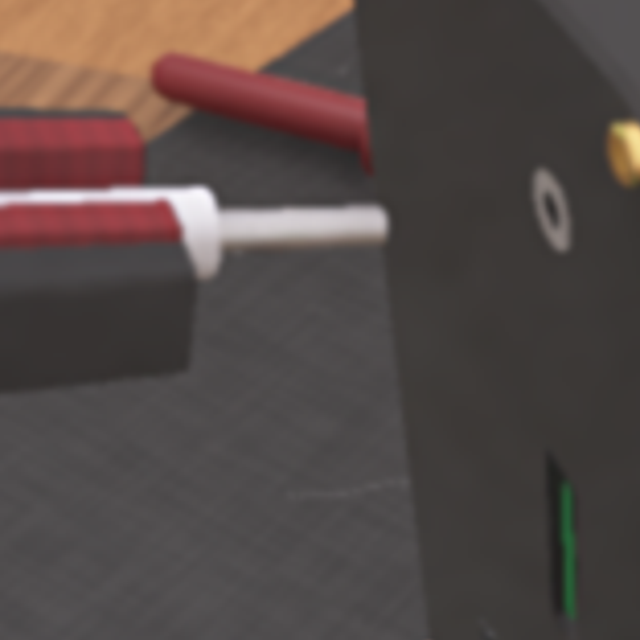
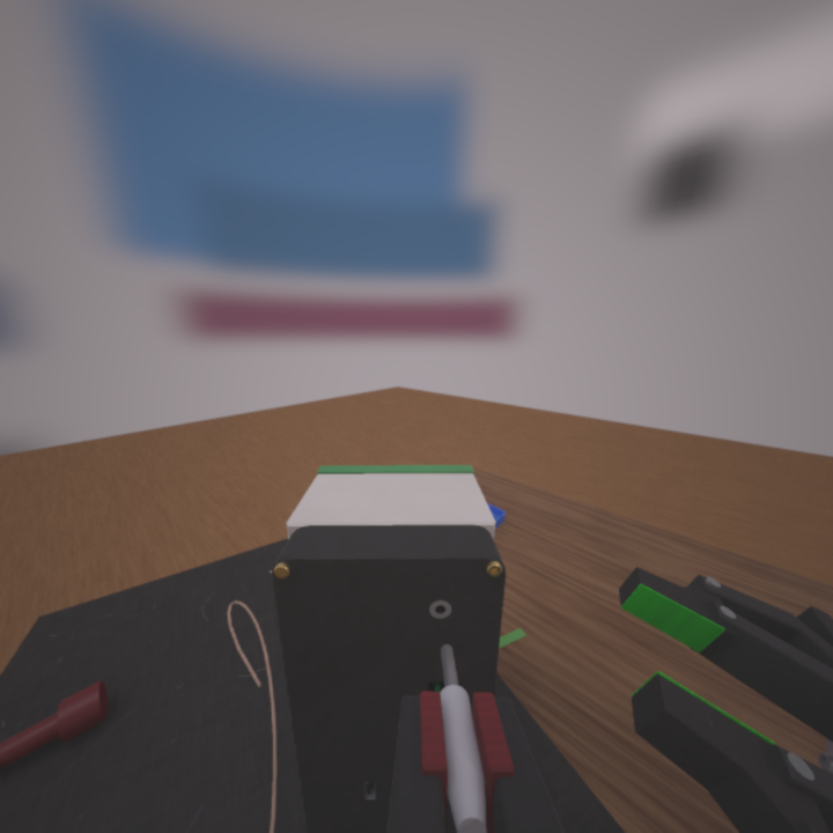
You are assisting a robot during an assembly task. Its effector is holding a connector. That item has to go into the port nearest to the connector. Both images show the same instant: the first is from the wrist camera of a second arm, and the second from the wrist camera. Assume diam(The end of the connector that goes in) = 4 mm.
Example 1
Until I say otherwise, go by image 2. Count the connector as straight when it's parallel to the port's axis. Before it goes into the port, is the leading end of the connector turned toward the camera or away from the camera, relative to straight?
away
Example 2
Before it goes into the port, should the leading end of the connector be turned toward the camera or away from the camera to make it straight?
toward
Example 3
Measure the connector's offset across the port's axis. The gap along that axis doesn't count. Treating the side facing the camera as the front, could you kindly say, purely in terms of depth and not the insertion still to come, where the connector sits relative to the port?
In front of it
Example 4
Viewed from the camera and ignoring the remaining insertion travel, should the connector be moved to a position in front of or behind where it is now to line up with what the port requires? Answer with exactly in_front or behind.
behind
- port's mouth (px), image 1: (552,210)
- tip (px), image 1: (384,226)
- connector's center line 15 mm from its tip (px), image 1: (237,232)
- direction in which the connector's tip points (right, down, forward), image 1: [0.86, -0.11, 0.50]
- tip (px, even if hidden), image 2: (446,649)
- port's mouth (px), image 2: (440,609)
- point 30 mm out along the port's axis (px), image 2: (450,697)
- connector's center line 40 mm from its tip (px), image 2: (468,803)
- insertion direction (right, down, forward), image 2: [-0.01, -0.25, 0.97]
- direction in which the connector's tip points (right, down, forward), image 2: [0.01, 0.00, 1.00]
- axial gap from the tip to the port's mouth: 18 mm
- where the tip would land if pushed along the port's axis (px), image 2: (440,601)
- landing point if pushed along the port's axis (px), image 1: (551,181)
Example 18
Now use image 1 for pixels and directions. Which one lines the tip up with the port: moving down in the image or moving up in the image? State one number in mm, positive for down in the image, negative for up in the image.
+3
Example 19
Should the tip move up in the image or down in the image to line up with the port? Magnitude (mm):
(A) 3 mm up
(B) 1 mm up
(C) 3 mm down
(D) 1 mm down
C
